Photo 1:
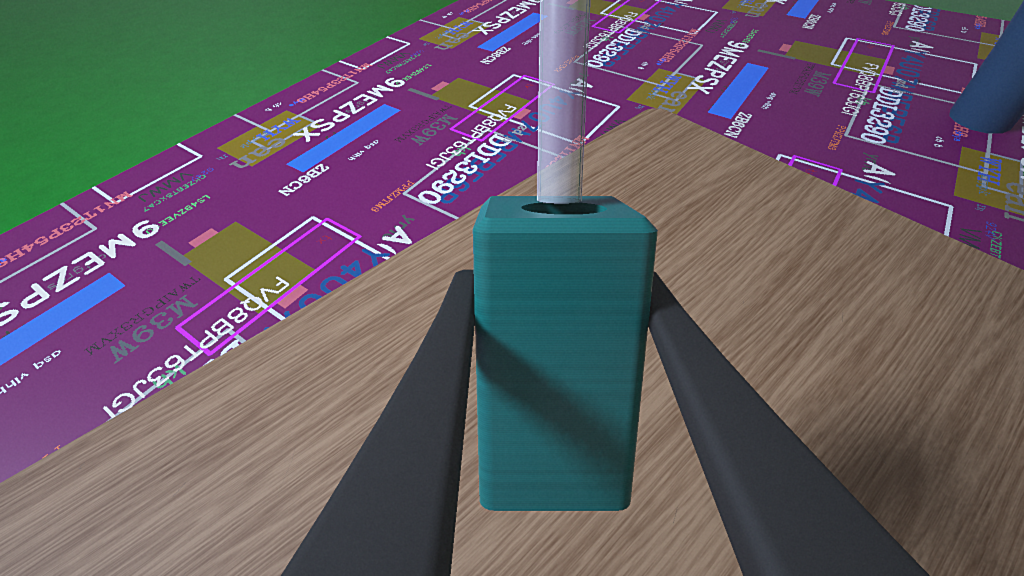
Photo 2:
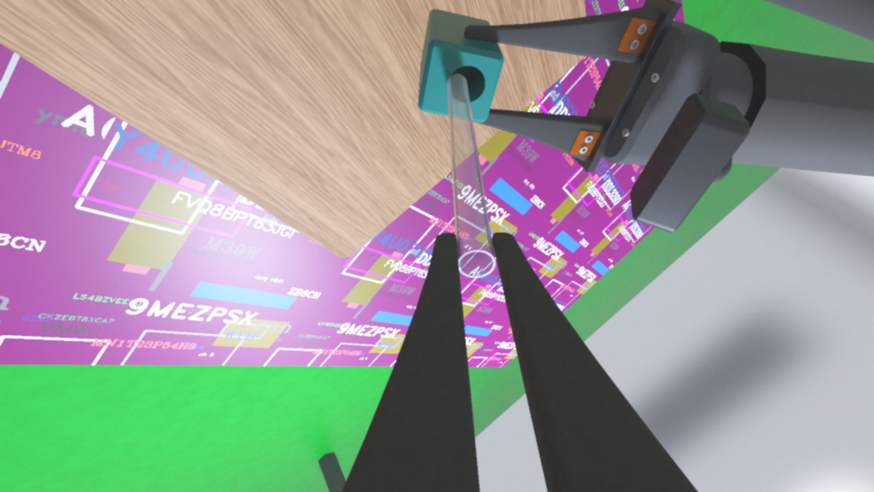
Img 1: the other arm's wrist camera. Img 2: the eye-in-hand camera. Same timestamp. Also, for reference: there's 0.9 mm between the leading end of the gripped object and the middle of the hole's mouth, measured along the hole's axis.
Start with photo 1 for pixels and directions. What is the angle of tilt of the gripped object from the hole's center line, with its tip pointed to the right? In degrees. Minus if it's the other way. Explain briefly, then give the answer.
Tip at (559, 200)
30 mm back along its center line: (563, 56)
If it were straight, that would be at (564, 56)
The difference has a component of 0.6 px to the left
At about 4.78 px/mm, that's 0.6 / 4.78 = 0.1 mm
Its back end leans asin(0.1 / 30) = 0° that way
Final answer: 0
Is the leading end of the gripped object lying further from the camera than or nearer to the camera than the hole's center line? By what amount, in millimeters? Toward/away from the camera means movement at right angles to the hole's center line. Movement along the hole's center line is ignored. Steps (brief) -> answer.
Photo 1: tip at (559, 200), hole at (563, 207)
Photo 2: tip at (457, 84), hole at (467, 84)
Let g be the gap along the axis, d the offset away from photo 1's camera, and s the offset to the right in photo 1
s ≈ -1.0 mm
In photo 1 it looks 1.6 mm out along the axis: 0.99 g + 0.15 d = 1.6
In photo 2 it looks -4.9 mm across the axis (right is positive): -0.86 d + 0.51 s = -4.9
Solving: g = 0.8 mm, d = 5.1 mm
Final answer: 5.1 mm further
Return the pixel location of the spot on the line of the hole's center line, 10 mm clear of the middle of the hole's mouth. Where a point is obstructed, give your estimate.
(565, 160)
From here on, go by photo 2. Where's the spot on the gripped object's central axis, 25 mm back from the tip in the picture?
(459, 103)
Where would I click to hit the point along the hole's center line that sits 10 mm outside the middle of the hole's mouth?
(468, 92)
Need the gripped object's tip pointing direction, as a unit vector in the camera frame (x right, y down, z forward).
[0.00, -0.67, 0.75]
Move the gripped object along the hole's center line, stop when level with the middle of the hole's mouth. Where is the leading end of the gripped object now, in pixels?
(456, 83)
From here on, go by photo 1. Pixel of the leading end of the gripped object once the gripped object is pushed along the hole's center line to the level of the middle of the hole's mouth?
(559, 204)
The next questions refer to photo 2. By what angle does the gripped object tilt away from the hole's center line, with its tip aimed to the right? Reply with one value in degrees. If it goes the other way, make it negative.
0
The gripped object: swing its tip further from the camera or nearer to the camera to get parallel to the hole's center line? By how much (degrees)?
0°
